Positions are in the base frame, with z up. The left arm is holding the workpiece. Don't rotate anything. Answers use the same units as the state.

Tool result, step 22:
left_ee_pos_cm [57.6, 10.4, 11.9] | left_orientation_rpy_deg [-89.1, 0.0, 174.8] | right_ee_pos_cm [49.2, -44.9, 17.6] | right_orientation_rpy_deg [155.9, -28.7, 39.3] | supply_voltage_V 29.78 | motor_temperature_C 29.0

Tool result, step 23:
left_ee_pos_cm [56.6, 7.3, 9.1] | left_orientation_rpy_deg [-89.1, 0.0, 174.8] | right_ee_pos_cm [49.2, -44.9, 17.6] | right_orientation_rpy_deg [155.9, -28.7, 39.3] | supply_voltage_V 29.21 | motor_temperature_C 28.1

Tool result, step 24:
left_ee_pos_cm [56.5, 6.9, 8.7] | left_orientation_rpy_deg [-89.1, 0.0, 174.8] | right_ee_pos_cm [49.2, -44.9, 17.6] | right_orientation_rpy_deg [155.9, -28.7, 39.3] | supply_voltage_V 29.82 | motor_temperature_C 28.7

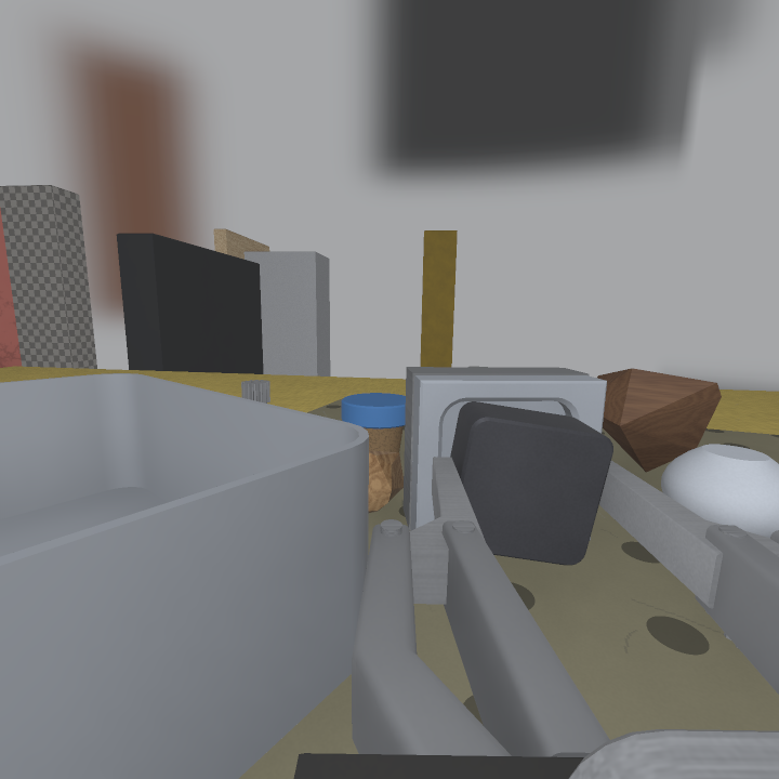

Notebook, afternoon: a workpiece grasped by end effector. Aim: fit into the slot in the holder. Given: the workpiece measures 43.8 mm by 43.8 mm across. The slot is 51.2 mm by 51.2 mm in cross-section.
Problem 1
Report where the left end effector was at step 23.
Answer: [56.6, 7.3, 9.1]
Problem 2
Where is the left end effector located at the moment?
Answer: [56.5, 6.9, 8.7]
